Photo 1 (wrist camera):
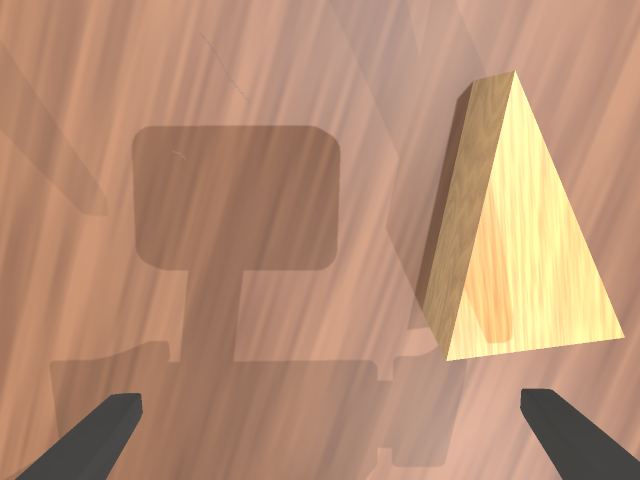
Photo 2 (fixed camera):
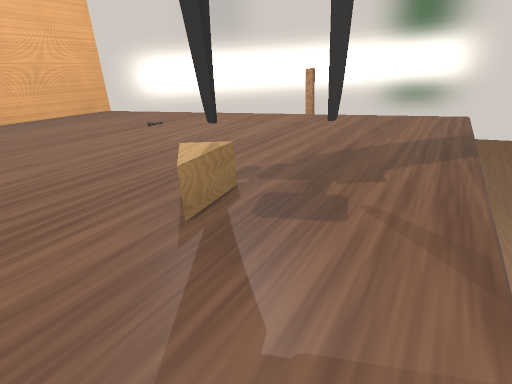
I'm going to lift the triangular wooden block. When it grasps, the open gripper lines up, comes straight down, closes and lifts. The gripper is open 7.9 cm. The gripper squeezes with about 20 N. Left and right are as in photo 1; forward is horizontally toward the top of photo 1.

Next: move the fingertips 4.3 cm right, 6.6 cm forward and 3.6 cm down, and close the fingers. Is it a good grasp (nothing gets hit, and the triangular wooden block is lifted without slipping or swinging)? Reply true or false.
true

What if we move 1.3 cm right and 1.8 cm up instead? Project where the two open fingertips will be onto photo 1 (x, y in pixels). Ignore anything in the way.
(184, 453) and (630, 448)

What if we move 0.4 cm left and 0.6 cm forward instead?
(120, 376) and (502, 371)

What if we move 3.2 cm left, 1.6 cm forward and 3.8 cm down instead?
(62, 278) and (356, 274)

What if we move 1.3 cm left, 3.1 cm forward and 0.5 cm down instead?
(75, 253) and (459, 247)
